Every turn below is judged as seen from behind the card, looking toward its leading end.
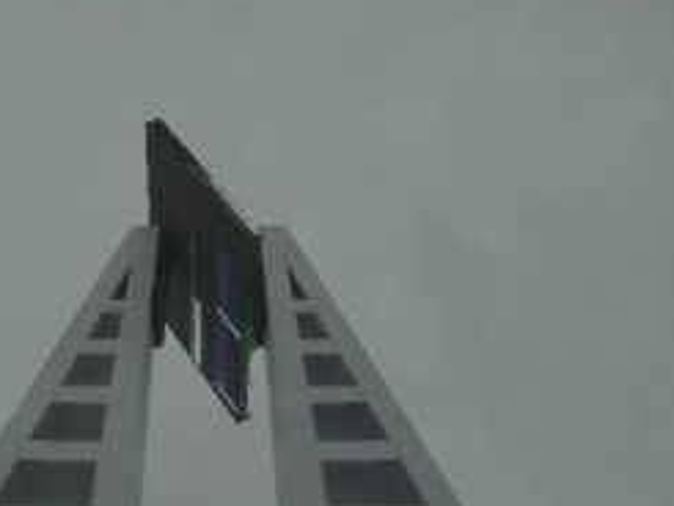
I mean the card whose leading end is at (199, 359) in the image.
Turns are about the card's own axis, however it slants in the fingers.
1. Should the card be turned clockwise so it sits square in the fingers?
yes
